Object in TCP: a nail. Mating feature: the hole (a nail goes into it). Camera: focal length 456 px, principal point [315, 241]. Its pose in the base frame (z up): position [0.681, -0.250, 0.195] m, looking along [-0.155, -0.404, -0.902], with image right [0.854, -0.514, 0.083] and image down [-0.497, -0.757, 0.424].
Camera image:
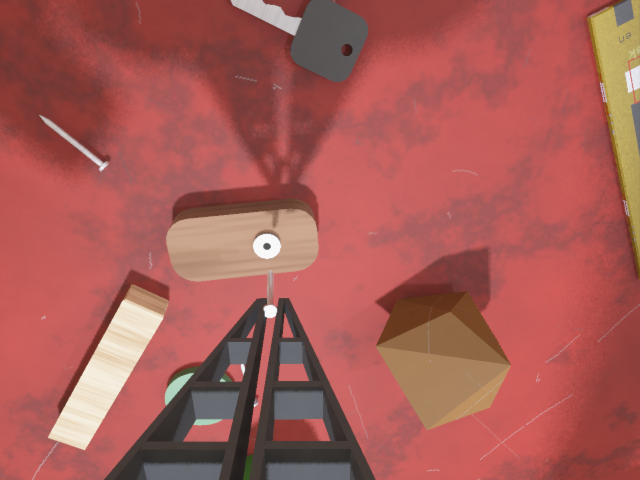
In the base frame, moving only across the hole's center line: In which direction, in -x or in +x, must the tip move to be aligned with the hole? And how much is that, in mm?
+x, 0.3 mm

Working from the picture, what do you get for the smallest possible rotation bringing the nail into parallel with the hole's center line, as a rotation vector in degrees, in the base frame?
[0, 0, 0]

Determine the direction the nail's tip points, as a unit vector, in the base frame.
[0.00, 0.00, -1.00]

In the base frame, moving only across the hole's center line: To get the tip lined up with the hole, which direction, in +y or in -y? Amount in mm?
+y, 3.0 mm

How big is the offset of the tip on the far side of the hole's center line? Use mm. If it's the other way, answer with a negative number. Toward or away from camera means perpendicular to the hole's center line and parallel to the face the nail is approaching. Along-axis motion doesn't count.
2.6

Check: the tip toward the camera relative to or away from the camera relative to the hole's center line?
Away

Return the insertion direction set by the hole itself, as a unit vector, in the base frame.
[0.00, 0.00, -1.00]

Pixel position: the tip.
[270, 270]

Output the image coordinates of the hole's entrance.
[266, 246]

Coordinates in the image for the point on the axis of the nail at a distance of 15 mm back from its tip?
[270, 291]

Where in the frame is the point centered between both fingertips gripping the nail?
[273, 303]

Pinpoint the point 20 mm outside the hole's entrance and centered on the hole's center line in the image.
[266, 271]

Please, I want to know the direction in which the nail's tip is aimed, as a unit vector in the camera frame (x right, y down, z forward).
[-0.08, -0.42, 0.90]

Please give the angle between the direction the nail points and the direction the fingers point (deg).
5 degrees

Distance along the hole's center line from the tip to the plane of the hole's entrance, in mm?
14.3 mm

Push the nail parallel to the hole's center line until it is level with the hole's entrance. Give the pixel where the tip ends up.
[270, 252]

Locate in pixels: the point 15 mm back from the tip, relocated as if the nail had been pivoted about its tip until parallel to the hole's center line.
[270, 291]
